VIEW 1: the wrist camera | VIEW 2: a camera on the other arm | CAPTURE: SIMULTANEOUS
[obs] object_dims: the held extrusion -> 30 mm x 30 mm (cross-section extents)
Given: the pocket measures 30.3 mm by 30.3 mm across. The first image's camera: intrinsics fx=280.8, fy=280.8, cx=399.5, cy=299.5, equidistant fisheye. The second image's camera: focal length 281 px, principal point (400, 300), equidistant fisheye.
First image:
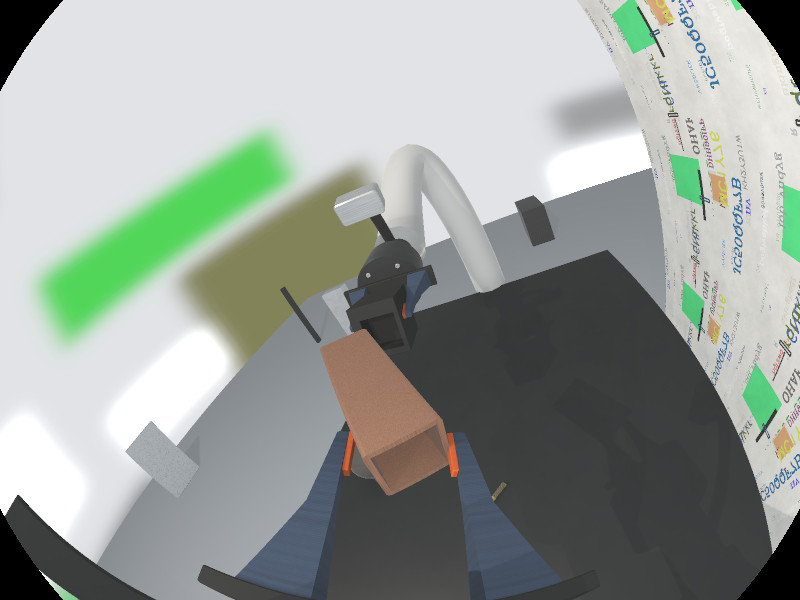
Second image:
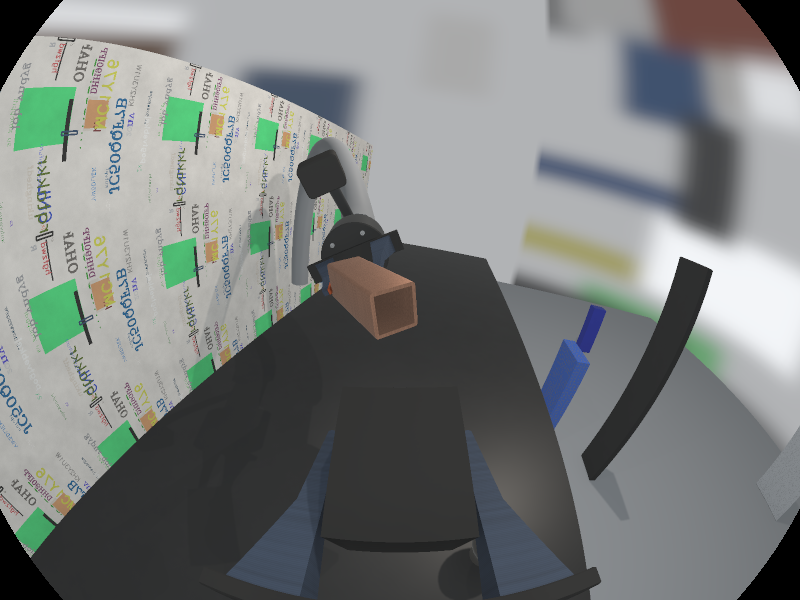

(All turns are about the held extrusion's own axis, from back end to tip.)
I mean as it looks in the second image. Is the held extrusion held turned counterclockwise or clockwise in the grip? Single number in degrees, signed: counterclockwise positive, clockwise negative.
-17
